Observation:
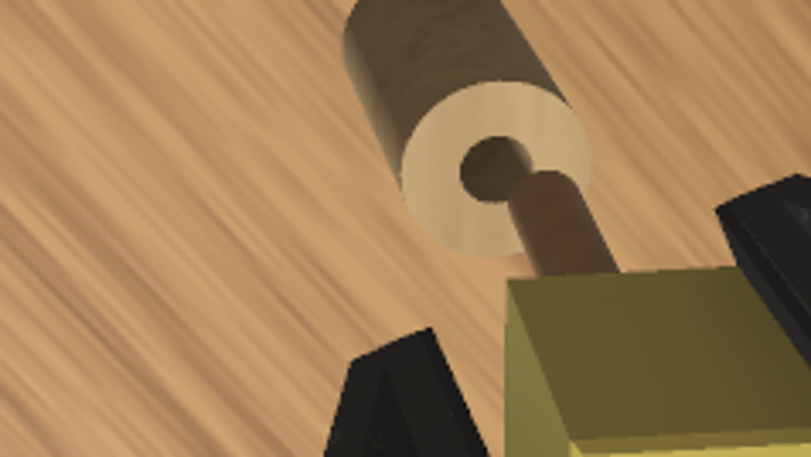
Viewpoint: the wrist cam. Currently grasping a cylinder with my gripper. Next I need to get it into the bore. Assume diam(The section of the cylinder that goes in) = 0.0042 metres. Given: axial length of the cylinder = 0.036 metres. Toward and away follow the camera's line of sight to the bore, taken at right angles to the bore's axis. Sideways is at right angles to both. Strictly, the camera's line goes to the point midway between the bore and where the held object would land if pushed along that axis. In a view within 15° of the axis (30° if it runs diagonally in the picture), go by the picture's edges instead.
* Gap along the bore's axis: 10.0 mm
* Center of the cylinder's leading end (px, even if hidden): (542, 198)
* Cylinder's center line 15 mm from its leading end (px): (601, 325)
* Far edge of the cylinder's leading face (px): (554, 219)
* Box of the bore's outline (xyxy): [460, 136, 533, 203]
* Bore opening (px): (496, 170)
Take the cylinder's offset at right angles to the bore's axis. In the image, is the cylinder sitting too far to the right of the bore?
Yes
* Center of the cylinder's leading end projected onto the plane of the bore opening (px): (503, 131)
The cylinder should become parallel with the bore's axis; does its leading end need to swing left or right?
Left
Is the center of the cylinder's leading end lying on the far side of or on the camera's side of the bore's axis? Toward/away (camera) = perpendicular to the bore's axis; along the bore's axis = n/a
Camera's side
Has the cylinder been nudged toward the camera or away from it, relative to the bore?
Toward it
